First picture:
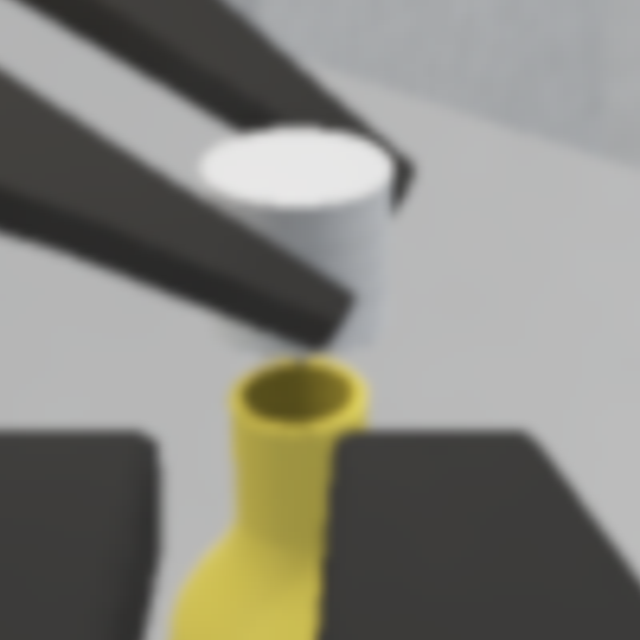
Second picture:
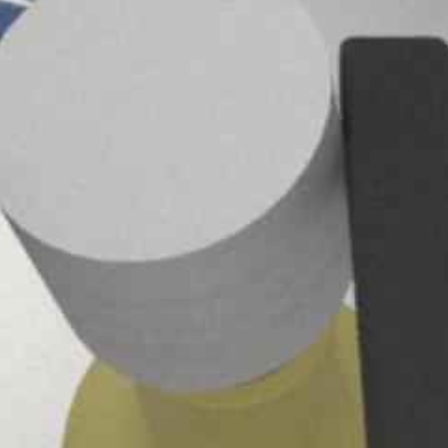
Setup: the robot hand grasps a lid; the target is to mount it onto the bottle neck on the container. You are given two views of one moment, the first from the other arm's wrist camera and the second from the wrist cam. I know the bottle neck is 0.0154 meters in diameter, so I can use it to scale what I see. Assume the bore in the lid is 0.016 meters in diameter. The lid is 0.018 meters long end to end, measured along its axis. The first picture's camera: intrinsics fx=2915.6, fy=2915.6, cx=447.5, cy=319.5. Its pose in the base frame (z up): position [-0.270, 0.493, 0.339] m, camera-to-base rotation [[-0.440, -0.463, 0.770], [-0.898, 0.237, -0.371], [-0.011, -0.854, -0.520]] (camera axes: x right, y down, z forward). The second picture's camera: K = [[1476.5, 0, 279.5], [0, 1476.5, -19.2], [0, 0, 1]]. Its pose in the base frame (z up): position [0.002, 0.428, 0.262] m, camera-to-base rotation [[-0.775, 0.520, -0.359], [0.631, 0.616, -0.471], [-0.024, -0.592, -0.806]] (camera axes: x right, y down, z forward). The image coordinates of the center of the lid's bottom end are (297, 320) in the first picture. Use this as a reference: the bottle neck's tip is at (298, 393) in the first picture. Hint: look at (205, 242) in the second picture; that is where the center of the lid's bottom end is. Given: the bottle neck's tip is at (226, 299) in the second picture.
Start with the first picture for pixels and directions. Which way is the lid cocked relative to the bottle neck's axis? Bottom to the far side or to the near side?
Near side

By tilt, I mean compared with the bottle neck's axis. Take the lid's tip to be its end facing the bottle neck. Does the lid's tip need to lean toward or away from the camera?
It needs to lean away from the camera.

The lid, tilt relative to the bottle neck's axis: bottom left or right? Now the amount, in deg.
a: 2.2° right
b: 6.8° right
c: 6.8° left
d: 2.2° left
d

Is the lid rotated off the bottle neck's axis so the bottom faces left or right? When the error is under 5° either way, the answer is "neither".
neither

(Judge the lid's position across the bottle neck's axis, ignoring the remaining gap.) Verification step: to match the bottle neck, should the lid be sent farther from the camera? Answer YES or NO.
NO

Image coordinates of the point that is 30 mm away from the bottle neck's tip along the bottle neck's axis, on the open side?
(287, 151)

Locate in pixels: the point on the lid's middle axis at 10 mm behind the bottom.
(297, 235)

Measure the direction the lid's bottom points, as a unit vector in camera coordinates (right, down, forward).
[-0.02, 0.90, 0.43]

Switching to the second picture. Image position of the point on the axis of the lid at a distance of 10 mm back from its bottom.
(176, 166)

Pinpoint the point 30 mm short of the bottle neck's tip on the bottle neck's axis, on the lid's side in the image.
(196, 62)

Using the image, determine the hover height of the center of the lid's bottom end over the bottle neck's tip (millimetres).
8.8 mm

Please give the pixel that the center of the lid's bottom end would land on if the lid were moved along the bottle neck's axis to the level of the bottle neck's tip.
(213, 299)

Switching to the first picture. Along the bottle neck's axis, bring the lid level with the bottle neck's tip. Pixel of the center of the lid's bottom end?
(300, 388)
